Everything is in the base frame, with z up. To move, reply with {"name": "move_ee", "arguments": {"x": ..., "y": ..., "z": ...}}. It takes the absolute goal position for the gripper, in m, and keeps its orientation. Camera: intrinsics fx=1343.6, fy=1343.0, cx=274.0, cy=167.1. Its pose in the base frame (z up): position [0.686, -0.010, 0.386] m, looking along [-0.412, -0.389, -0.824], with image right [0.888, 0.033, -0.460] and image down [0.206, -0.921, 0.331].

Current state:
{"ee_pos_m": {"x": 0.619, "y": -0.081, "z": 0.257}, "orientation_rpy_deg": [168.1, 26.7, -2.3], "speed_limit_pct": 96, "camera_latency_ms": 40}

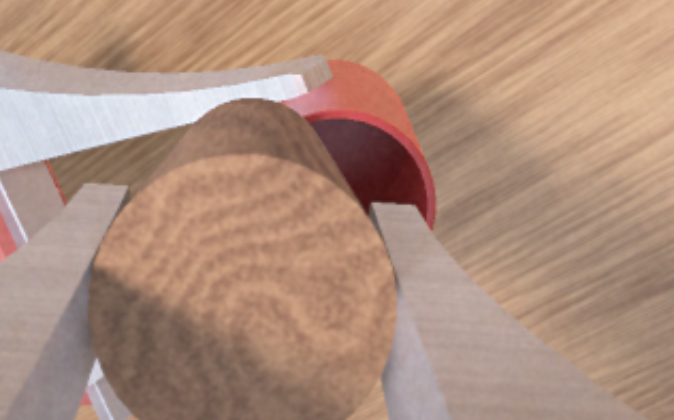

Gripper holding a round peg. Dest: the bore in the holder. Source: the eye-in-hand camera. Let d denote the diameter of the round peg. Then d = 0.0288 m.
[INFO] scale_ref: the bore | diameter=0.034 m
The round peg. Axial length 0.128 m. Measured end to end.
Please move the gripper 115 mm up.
{"name": "move_ee", "arguments": {"x": 0.619, "y": -0.081, "z": 0.372}}

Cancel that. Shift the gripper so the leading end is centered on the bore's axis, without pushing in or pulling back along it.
{"name": "move_ee", "arguments": {"x": 0.634, "y": -0.087, "z": 0.251}}

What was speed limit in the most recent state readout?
96%
